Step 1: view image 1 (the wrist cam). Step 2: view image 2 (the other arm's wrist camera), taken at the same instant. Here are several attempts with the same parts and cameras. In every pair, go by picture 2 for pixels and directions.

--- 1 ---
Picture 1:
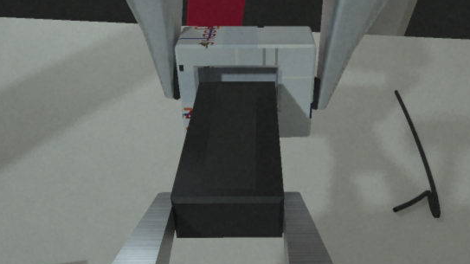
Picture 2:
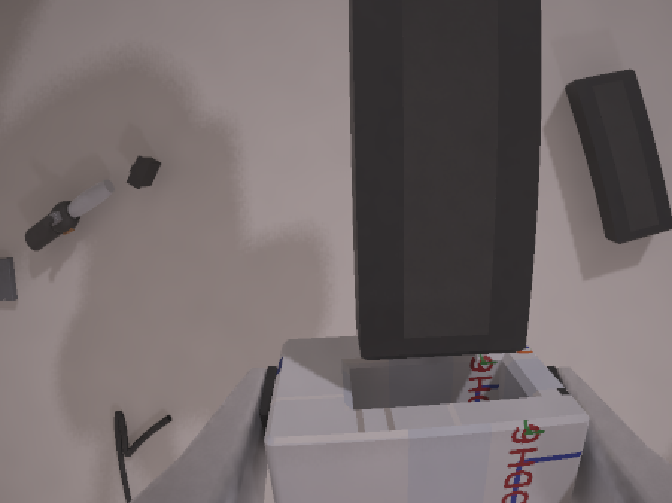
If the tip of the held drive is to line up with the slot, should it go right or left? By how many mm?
0.0 mm

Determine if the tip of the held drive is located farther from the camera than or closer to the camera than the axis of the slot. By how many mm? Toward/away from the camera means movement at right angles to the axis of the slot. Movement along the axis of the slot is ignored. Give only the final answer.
0.0 mm

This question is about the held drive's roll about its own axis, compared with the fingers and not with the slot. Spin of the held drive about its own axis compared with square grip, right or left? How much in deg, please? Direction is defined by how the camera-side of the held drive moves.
0 deg

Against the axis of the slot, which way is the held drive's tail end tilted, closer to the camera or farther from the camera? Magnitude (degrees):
0 deg

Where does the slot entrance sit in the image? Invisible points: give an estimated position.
(436, 376)

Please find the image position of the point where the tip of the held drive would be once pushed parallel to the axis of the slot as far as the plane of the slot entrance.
(436, 376)

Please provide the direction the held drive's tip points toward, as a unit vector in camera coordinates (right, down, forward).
[0.01, 0.91, 0.42]

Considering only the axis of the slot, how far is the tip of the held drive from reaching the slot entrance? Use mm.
8.4 mm

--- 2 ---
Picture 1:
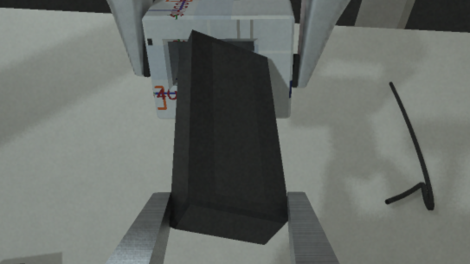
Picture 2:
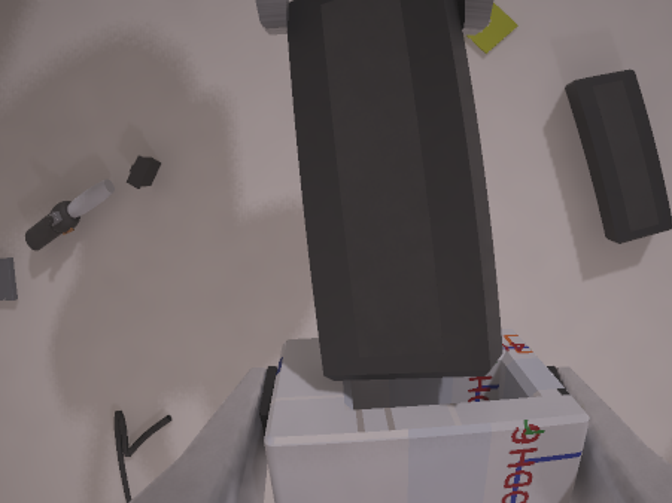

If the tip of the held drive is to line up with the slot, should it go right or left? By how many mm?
right, 4.4 mm

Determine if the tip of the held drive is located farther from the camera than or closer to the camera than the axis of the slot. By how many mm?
closer, 6.7 mm

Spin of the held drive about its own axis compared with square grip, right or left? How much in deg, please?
left, 27 deg

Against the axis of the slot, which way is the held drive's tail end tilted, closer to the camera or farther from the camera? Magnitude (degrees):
farther, 15 deg

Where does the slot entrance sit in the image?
(436, 376)

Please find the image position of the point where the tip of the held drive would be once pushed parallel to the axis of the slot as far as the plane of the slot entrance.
(415, 390)

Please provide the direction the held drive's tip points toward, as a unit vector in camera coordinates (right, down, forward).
[0.11, 0.98, 0.16]

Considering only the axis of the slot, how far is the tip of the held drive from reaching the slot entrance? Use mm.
4.6 mm

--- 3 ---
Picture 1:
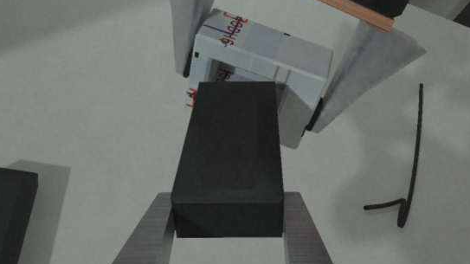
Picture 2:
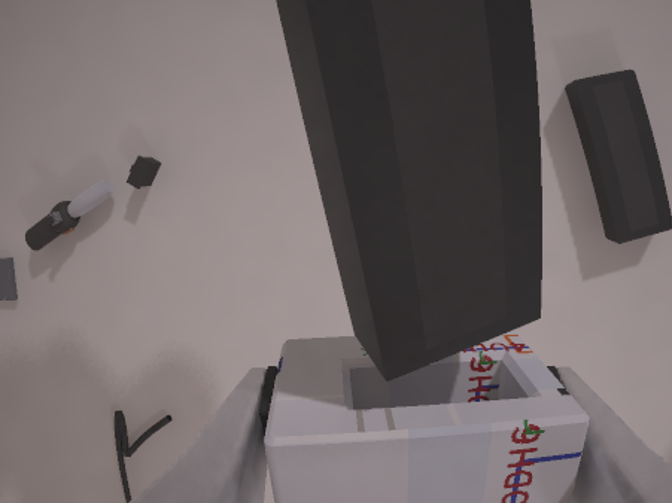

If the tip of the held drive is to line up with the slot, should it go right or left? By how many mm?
left, 2.1 mm

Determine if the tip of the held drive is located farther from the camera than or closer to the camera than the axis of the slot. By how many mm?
closer, 5.3 mm

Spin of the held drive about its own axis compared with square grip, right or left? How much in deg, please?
0 deg

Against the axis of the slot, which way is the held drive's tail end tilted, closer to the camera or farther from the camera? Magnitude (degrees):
closer, 15 deg

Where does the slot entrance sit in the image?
(436, 376)

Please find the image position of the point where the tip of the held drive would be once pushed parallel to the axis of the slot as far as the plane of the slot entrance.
(445, 388)

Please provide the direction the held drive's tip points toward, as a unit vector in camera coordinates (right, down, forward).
[0.16, 0.76, 0.63]

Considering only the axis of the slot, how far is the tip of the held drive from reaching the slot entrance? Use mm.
13.2 mm

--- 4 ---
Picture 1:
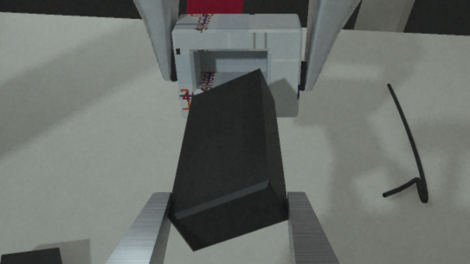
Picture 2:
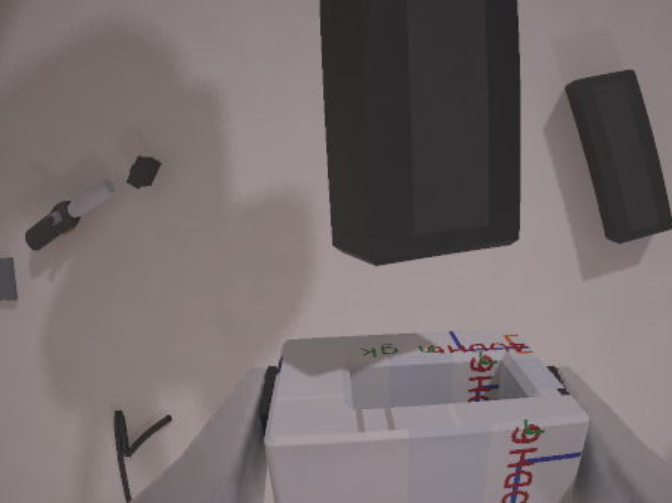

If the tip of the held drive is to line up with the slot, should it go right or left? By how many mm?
right, 2.4 mm

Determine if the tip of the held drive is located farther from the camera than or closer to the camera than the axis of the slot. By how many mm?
closer, 0.5 mm

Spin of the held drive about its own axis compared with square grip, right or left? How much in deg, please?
right, 23 deg

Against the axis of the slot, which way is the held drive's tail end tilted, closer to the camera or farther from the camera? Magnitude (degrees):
0 deg

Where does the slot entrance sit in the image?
(436, 376)

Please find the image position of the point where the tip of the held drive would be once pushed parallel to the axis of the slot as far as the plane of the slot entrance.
(425, 377)

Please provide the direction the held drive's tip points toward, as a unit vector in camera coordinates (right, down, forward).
[0.04, 0.91, 0.42]

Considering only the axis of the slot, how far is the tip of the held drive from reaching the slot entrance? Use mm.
29.6 mm

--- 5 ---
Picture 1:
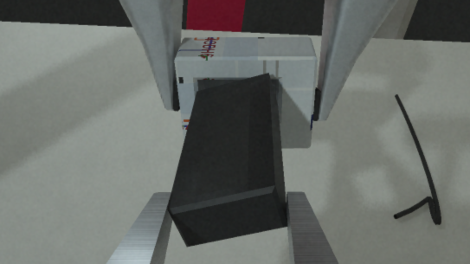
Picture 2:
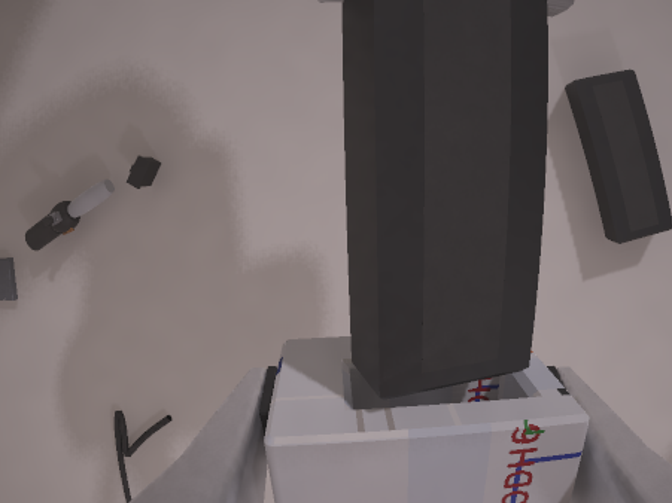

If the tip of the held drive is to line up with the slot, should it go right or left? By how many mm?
left, 0.9 mm

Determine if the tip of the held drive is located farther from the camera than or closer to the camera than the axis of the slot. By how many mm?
closer, 3.7 mm

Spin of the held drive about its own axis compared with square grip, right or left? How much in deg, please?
right, 15 deg

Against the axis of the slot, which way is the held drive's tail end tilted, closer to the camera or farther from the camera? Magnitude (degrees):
0 deg

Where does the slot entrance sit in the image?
(436, 376)

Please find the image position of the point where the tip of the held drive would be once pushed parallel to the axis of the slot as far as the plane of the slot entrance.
(439, 384)

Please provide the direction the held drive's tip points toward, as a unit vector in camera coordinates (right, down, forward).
[0.01, 0.91, 0.42]

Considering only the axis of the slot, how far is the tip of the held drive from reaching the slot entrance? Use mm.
3.4 mm
